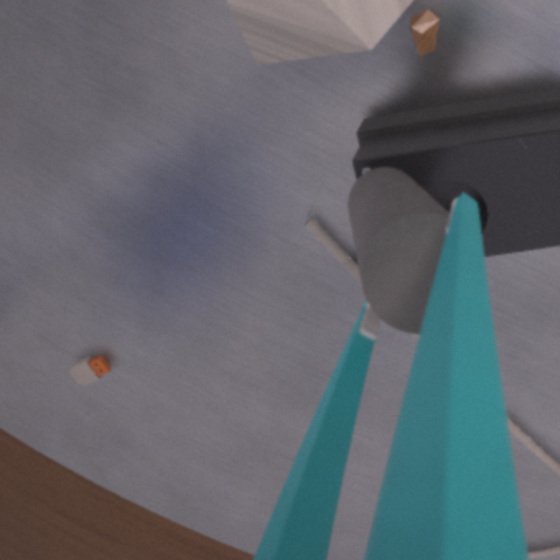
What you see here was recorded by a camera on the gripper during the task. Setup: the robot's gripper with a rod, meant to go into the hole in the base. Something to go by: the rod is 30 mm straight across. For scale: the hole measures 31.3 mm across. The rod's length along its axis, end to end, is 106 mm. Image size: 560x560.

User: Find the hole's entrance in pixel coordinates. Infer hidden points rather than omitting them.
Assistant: (450, 215)

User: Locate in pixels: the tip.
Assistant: (384, 204)

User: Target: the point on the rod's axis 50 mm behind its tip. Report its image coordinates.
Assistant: (398, 228)

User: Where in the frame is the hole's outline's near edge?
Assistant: (458, 181)

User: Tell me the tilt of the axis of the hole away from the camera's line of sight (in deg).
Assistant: 25°

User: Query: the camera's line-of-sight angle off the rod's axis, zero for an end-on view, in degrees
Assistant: 10°

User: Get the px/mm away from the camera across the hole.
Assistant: 2.2

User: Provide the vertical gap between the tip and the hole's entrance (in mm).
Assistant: 9.2 mm

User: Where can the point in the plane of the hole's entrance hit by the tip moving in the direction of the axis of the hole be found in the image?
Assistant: (387, 195)

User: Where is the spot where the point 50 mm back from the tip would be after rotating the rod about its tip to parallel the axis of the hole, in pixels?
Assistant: (366, 266)

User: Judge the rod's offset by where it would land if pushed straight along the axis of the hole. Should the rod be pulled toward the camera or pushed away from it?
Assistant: pushed

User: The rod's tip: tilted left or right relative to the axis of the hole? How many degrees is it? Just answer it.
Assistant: left, 10°

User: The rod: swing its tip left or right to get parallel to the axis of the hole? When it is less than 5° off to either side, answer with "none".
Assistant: right

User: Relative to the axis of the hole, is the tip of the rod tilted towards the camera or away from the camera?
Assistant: away

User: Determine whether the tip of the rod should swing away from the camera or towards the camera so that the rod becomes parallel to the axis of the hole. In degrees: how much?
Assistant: towards, 17°

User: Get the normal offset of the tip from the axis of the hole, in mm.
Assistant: 27.7 mm
